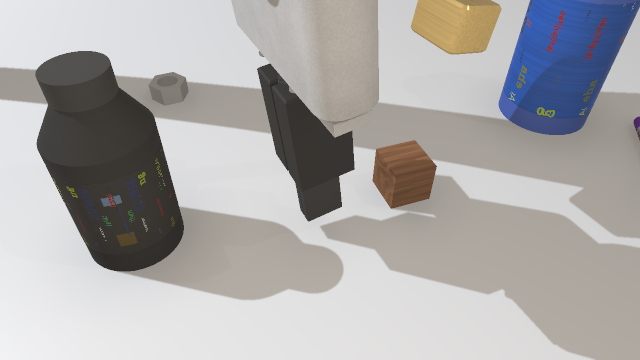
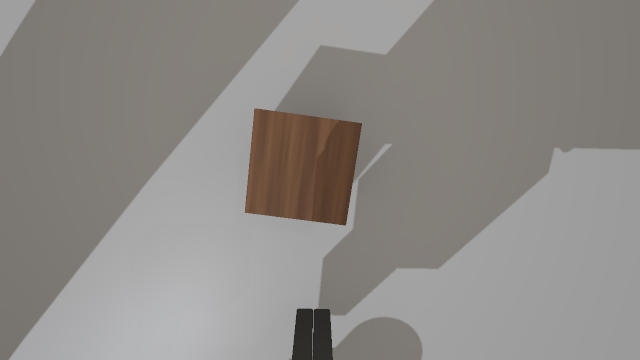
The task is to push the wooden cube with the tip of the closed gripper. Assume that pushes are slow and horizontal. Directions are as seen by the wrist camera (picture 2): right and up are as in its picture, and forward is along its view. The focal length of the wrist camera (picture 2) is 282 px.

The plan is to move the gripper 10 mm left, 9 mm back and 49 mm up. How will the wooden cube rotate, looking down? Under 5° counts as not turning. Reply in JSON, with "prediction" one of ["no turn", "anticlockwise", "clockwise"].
{"prediction": "clockwise"}

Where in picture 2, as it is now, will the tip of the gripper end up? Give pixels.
[281, 194]

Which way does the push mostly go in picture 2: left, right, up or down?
up

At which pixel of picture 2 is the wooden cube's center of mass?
[304, 163]

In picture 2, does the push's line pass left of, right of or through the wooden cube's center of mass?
Left of it
